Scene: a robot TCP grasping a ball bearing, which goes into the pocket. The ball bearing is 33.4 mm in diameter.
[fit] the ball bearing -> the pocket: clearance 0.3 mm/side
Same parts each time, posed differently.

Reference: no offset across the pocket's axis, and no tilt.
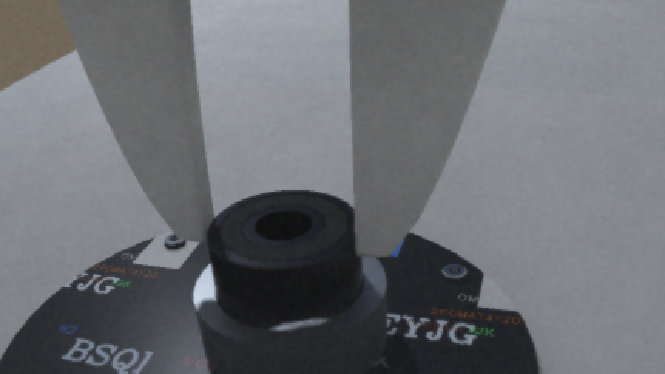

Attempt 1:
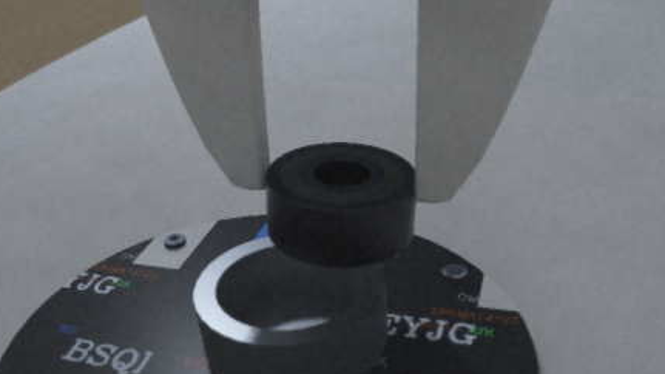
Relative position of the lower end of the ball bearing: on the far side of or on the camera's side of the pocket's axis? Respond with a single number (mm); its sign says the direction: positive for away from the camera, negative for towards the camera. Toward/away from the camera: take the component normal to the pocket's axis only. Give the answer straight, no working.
7.0
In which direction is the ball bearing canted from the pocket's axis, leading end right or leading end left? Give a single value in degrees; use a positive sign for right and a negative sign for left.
-3
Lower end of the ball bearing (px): x=340, y=226
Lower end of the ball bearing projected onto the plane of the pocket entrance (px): x=342, y=261

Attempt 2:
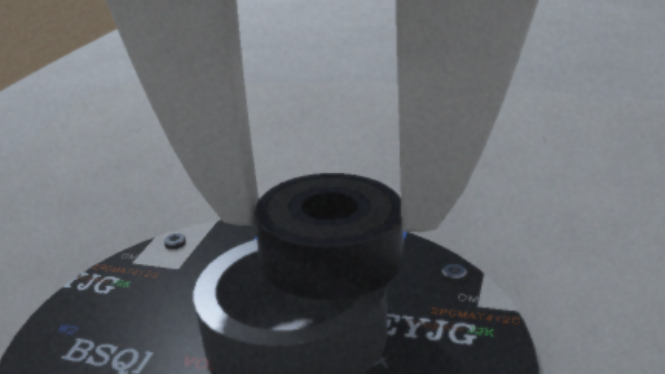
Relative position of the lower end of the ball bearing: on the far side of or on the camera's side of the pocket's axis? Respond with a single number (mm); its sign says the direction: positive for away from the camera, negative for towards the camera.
6.3
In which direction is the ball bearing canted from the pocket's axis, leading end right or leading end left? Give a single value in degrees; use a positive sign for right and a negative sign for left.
-2
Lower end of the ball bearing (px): x=330, y=257
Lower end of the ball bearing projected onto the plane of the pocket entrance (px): x=331, y=264

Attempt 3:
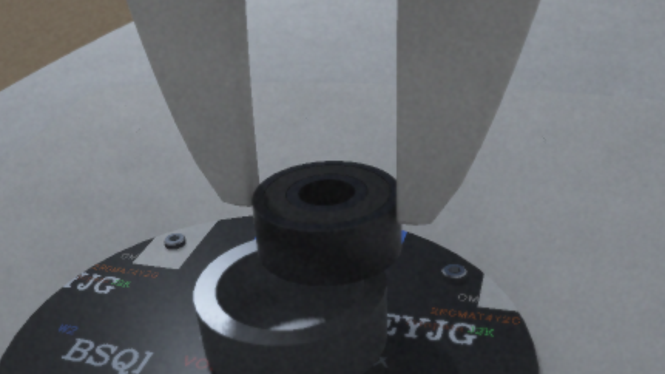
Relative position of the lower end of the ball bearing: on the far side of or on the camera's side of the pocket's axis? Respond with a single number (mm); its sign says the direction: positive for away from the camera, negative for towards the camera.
6.7
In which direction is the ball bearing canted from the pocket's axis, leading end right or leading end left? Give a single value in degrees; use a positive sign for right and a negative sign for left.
0
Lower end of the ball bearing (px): x=329, y=244
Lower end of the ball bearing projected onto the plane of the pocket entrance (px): x=330, y=263

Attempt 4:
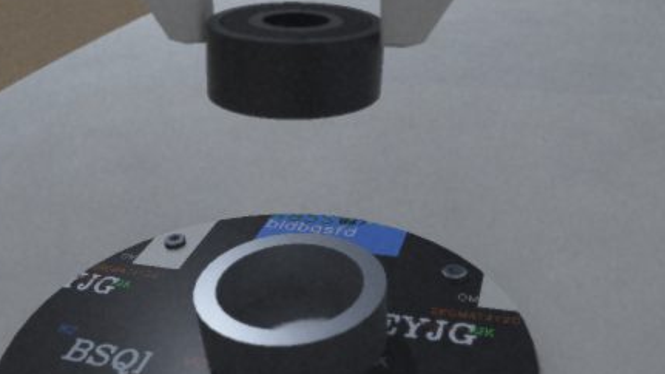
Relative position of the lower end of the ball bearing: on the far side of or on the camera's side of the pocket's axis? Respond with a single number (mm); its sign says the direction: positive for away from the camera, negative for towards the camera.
-2.7
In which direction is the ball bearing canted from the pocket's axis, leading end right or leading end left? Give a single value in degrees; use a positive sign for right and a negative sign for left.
-4
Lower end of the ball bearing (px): x=293, y=88
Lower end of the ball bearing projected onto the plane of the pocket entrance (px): x=308, y=288
